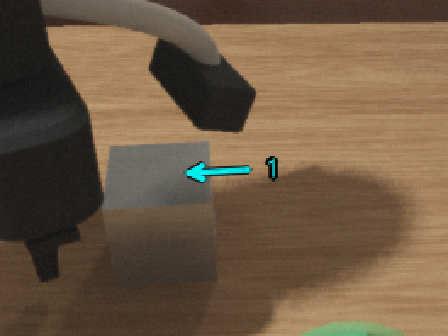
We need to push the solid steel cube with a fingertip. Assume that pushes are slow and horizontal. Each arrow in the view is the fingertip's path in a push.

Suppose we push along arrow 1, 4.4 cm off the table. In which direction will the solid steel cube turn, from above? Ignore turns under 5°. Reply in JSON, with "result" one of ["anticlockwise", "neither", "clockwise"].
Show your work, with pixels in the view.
The push goes from (248, 169) to (189, 173).
In the view, it goes mostly left.
The center of mass is at (163, 213). Projected to the push's height, it's at (160, 186).
The push's line passes above the center of mass.
Pushing left, above the center of mass, turns it counterclockwise.
Answer: {"result": "anticlockwise"}
